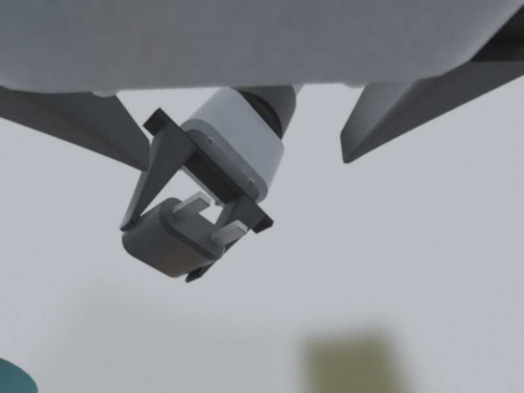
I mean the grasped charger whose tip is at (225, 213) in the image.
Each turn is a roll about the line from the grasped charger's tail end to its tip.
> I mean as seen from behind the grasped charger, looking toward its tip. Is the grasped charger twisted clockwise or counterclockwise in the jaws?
clockwise

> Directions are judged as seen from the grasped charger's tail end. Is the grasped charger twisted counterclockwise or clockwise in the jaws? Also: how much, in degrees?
12 degrees clockwise
